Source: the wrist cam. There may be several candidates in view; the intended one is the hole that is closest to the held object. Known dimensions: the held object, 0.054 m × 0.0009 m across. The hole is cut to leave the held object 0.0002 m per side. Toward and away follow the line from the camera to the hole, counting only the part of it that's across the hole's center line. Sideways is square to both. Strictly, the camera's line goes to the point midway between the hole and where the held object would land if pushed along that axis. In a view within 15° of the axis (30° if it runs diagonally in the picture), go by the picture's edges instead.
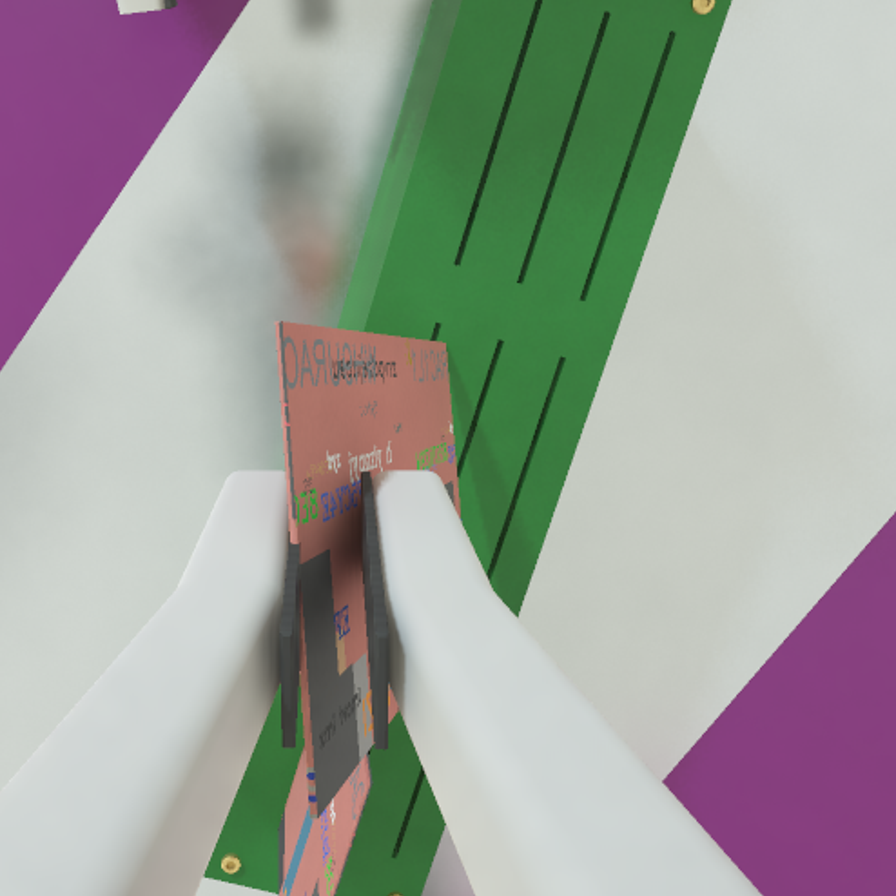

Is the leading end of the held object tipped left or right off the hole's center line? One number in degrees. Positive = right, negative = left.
13

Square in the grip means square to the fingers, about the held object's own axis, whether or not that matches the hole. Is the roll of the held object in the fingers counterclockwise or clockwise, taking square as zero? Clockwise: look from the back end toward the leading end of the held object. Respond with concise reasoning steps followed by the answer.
Across its leading end, its midline runs from (444, 349) to (466, 607)
Square in the fingers, that would run from (453, 349) to (457, 607)
So it's rolled about 4° counterclockwise
So: Counterclockwise

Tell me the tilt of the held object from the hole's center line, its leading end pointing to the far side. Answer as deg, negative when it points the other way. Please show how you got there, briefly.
Leading end at (455, 477)
50 mm back along its center line: (385, 515)
If it were straight, that would be at (520, 598)
The difference has a component of 120.4 px to the near side
At about 6.38 px/mm, that's 120.4 / 6.38 = 18.9 mm
Its back end leans asin(18.9 / 50) = 22° that way, so its leading end points to the far side
So: 22

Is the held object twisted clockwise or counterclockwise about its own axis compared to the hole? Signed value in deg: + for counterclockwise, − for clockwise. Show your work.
Across its leading end, its midline runs from (444, 349) to (466, 607)
Matched to the hole, that would run from (494, 355) to (417, 596)
So it's rolled about 23° counterclockwise
So: 23

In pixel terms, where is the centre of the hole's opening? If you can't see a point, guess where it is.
(461, 463)

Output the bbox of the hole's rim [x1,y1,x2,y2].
[421, 344, 502, 576]

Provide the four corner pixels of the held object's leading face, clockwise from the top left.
(442, 349), (446, 349), (469, 607), (464, 607)

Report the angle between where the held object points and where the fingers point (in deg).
25

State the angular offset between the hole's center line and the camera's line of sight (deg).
22

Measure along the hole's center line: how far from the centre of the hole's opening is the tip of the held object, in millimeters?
7.2 mm

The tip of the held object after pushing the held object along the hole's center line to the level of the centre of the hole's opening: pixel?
(448, 464)

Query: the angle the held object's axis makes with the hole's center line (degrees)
26
